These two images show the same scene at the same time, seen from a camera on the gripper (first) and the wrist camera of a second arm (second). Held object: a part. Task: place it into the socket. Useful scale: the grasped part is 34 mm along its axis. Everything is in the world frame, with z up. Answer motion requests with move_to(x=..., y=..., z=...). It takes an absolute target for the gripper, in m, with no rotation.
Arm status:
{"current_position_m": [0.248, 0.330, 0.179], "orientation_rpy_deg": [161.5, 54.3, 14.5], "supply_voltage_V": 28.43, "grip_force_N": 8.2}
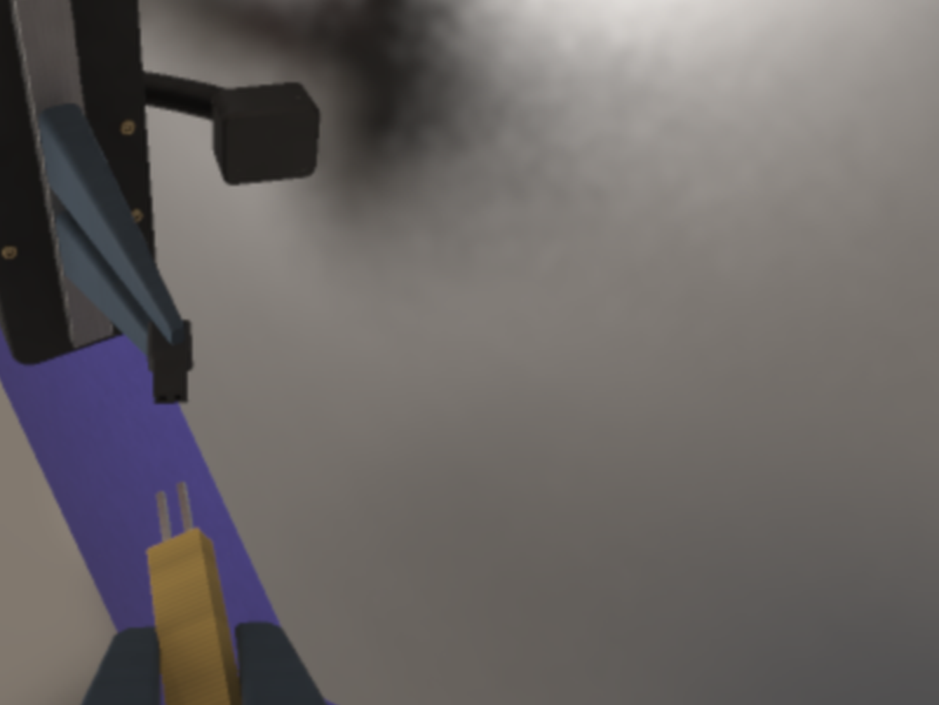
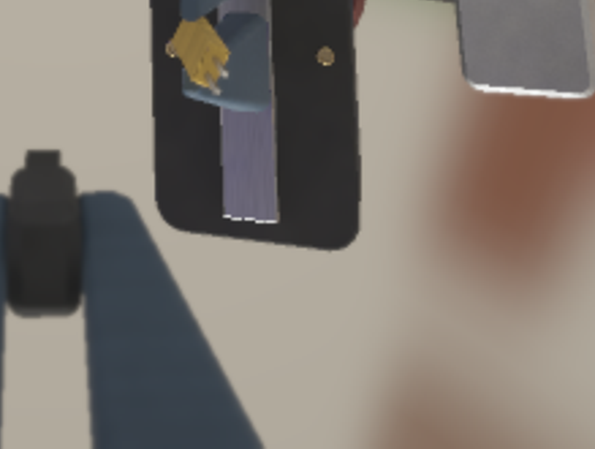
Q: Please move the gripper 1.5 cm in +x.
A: move_to(x=0.263, y=0.330, z=0.179)
